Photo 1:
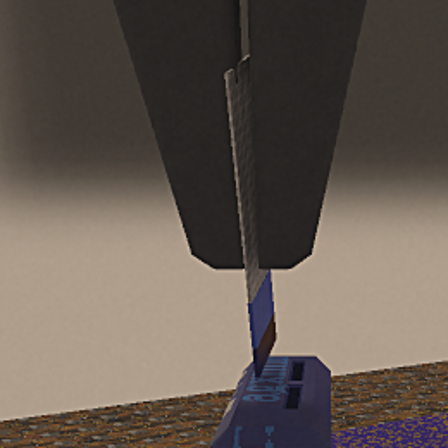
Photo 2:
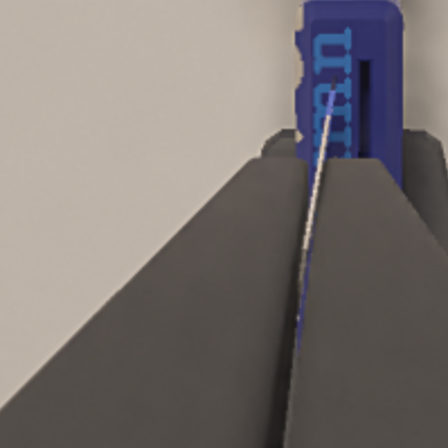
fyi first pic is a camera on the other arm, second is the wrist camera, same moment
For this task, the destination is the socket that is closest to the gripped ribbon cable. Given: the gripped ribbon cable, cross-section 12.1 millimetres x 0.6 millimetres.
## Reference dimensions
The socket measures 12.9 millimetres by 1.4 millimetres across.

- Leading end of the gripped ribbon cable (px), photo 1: [266, 357]
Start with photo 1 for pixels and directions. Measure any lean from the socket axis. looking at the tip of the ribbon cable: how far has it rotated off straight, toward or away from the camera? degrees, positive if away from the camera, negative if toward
+15°
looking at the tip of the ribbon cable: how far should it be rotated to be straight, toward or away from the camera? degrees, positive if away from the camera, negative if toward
-15°
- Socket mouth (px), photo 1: [297, 370]
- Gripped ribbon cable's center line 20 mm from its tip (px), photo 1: [251, 204]
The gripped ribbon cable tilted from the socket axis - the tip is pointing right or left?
Right
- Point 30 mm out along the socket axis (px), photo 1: [294, 125]
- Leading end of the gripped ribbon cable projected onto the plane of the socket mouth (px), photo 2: [329, 118]
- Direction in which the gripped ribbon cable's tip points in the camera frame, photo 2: [0.06, -0.46, 0.88]
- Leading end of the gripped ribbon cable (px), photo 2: [328, 121]
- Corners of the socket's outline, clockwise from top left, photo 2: [358, 61], [370, 61], [370, 169], [358, 169]
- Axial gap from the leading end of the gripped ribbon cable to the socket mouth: 1.8 mm
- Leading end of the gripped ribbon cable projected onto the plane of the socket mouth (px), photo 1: [266, 370]
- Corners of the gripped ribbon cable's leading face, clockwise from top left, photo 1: [272, 338], [276, 338], [259, 378], [255, 378]
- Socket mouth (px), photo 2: [364, 116]
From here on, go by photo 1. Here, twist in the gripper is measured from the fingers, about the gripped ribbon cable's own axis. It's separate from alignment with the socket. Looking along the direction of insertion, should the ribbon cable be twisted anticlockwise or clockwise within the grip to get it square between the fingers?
anticlockwise
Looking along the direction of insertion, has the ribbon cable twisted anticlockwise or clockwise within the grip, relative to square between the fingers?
clockwise
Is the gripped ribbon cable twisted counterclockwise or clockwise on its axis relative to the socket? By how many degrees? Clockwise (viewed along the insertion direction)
8° clockwise
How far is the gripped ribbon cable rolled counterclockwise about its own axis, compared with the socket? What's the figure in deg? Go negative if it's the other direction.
-8
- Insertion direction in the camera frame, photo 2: [0.01, -0.22, 0.98]
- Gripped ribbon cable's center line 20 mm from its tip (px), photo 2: [312, 213]
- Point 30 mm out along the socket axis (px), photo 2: [362, 185]
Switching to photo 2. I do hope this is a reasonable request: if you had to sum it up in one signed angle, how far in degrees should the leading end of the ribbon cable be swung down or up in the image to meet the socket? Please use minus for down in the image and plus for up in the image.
-15°
